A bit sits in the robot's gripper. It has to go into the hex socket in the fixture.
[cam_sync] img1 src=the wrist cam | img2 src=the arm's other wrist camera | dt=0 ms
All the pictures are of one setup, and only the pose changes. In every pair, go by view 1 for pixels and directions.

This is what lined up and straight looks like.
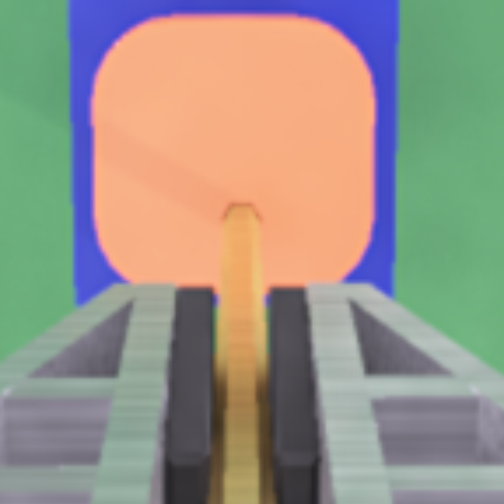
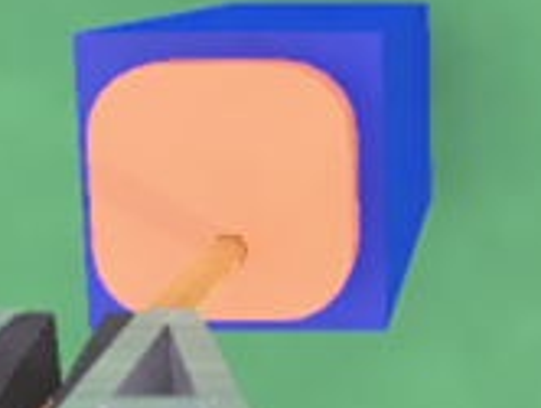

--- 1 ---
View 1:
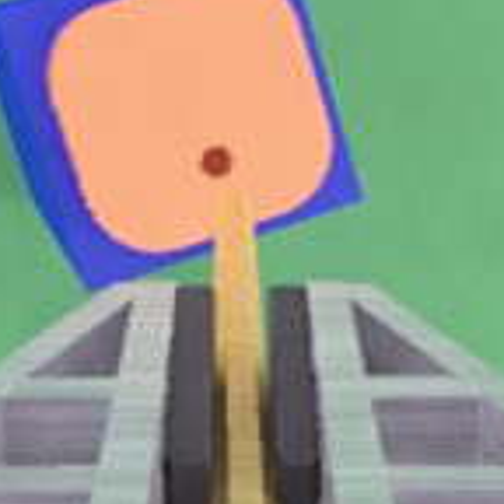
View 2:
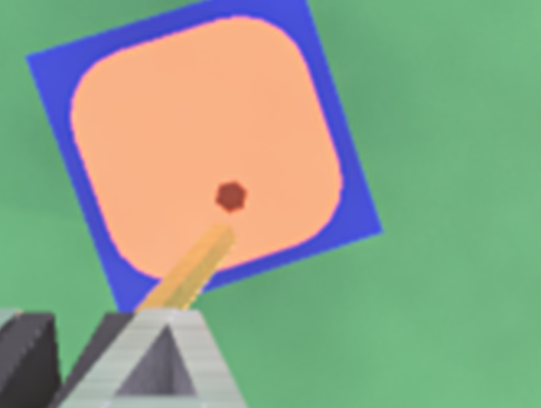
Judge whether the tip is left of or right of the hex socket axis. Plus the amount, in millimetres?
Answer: Left, 1.1 mm
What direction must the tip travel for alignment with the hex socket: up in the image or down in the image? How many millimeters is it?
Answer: Up, 2.6 mm
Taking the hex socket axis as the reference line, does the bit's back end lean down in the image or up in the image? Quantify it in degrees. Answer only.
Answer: Down, 5°
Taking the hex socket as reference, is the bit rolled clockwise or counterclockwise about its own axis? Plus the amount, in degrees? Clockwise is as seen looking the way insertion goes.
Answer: Clockwise, 20°
